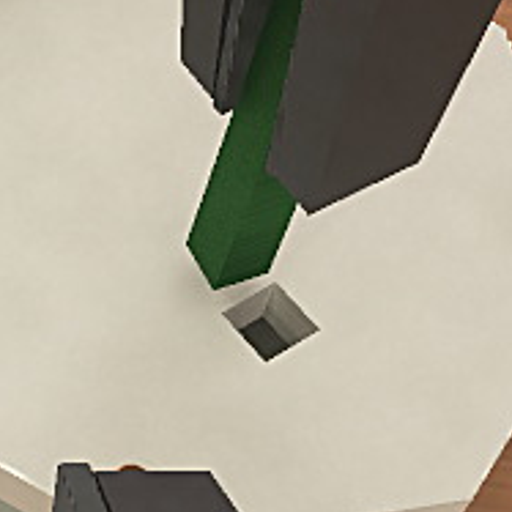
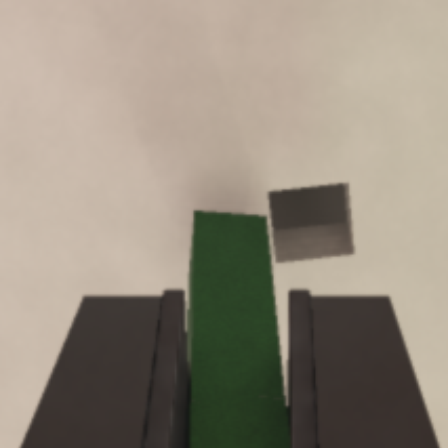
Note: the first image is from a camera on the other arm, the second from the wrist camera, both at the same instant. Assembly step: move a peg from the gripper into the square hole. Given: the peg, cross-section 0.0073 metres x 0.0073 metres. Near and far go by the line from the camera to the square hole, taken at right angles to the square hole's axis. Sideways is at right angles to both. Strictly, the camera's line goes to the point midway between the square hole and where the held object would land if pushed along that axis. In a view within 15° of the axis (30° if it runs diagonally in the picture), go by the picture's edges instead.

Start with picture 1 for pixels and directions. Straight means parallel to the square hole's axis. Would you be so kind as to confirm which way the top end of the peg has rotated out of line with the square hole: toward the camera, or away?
Away
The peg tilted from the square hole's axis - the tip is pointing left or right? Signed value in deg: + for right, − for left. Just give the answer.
-1
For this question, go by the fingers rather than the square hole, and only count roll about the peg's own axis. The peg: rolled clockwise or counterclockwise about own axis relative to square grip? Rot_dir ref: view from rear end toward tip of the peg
clockwise
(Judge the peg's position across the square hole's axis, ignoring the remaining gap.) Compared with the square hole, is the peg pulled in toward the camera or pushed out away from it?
Pushed out
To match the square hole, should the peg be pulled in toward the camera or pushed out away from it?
Pulled in
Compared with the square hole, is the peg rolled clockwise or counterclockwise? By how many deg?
clockwise, 12°
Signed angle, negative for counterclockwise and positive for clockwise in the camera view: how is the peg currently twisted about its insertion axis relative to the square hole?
12°
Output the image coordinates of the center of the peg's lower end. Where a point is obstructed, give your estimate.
(226, 258)
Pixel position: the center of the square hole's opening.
(270, 321)
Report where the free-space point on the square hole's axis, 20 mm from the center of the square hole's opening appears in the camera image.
(307, 226)
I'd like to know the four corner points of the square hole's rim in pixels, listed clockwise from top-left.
(221, 313), (275, 281), (320, 329), (265, 362)
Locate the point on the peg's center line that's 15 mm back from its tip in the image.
(256, 183)
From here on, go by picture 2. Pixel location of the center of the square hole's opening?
(311, 223)
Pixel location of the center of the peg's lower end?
(227, 246)
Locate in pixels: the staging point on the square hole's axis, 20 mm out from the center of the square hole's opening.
(327, 318)
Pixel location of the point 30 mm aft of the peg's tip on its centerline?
(232, 394)
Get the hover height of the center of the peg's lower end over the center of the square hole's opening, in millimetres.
2.7 mm
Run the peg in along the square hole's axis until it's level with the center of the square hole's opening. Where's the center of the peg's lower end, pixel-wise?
(226, 234)
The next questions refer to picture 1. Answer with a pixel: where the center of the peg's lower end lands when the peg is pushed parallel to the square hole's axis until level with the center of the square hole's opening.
(222, 270)
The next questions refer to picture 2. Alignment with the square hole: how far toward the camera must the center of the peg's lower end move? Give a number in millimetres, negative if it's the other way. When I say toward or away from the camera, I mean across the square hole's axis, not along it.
0.2
